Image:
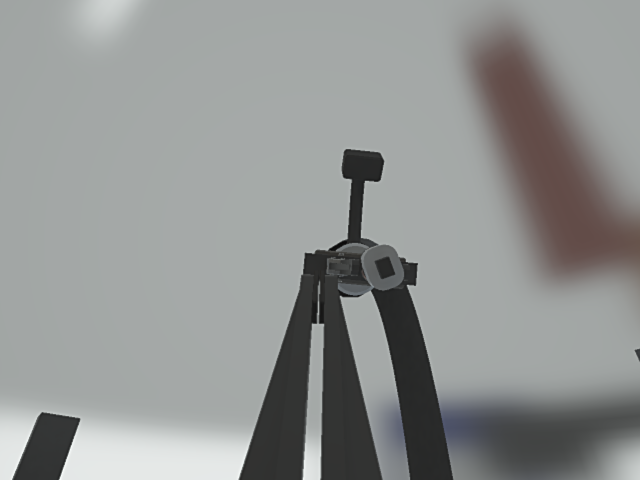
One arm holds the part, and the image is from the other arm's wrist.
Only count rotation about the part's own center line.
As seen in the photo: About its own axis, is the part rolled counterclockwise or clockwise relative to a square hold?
Counterclockwise

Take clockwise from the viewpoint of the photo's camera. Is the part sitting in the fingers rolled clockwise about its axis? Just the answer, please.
No

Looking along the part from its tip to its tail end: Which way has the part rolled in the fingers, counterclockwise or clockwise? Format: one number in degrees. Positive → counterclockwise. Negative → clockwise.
25.2

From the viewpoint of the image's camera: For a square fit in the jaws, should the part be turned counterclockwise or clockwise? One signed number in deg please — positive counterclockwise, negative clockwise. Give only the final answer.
-25.2
